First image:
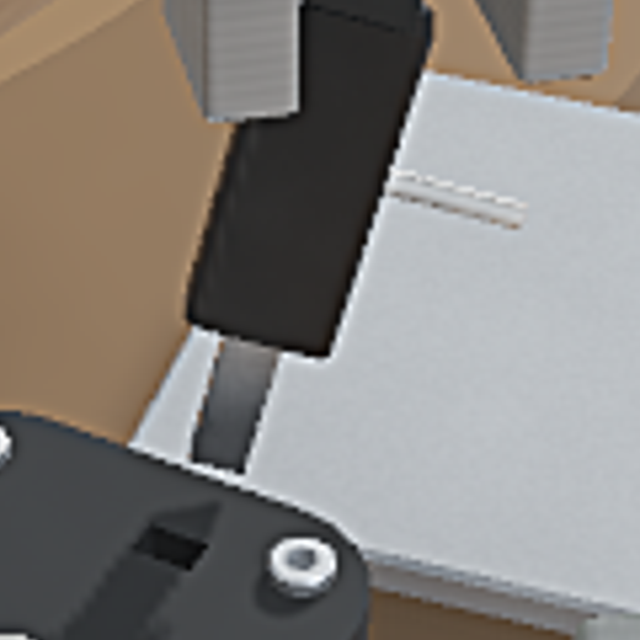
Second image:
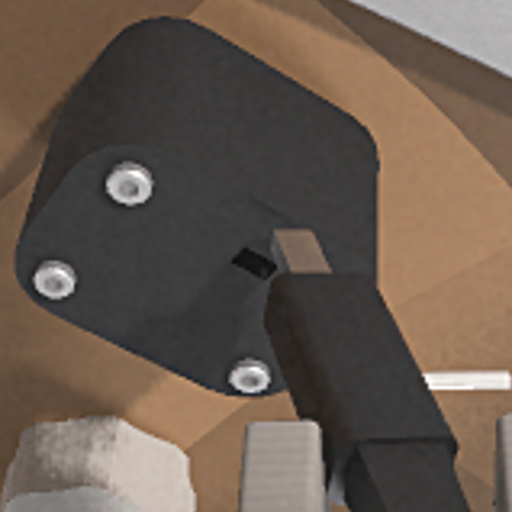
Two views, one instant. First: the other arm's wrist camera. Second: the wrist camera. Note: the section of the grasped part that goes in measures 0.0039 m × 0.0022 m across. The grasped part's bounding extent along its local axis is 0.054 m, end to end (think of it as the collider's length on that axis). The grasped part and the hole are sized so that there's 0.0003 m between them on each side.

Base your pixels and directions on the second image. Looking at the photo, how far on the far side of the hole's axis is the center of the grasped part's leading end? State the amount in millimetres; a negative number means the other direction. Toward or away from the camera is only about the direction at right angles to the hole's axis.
-5.9
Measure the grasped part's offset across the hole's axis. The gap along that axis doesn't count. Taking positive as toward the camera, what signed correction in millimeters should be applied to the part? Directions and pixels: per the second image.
-5.9 mm
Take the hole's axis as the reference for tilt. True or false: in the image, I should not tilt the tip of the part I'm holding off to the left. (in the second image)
True
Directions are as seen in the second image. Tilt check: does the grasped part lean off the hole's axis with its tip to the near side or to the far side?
far side
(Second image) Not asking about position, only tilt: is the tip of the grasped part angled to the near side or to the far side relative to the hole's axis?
far side
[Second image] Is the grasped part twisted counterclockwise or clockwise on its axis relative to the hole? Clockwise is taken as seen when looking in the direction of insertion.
counterclockwise
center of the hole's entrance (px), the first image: (170, 547)
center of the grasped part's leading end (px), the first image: (215, 460)
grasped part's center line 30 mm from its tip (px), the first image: (338, 61)
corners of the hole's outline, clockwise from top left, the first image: (150, 524), (209, 545), (189, 571), (130, 549)
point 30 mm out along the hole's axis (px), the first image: (159, 186)
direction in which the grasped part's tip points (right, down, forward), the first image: [-0.29, 0.81, 0.50]
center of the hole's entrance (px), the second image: (255, 264)
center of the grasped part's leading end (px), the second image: (291, 239)
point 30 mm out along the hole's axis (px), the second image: (232, 502)
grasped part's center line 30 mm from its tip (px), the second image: (378, 436)
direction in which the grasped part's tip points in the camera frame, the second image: [-0.34, -0.61, 0.72]
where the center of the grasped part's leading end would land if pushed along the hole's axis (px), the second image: (292, 224)
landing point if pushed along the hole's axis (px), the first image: (216, 484)
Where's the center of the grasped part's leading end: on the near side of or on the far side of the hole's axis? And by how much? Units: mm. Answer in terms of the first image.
far side, 6.0 mm
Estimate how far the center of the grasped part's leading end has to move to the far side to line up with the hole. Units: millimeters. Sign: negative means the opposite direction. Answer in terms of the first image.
-6.0
